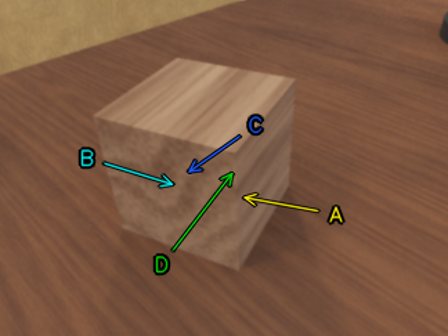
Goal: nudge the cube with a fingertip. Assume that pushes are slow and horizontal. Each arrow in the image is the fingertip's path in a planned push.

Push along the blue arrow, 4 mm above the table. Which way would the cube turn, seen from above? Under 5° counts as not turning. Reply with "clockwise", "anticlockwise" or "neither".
anticlockwise
